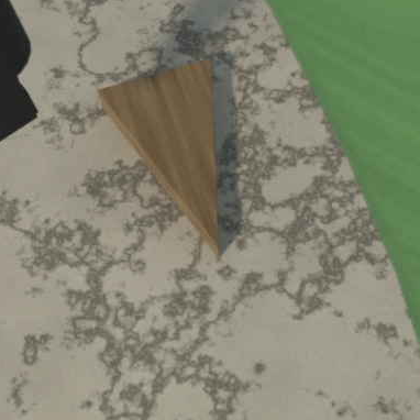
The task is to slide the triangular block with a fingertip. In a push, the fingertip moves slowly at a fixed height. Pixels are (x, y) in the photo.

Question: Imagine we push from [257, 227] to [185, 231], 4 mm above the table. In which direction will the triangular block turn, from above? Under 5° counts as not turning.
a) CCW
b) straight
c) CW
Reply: c

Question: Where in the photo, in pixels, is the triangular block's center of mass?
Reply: [175, 135]

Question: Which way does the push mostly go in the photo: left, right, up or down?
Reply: left
